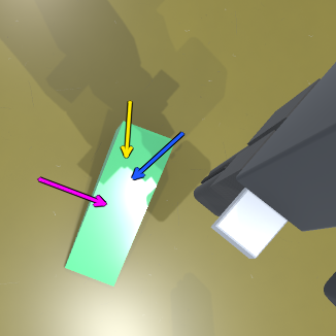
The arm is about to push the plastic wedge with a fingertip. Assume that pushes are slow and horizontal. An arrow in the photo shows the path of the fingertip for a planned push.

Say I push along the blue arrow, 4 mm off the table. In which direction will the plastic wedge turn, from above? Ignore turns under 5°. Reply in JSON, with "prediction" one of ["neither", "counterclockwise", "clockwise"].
{"prediction": "neither"}
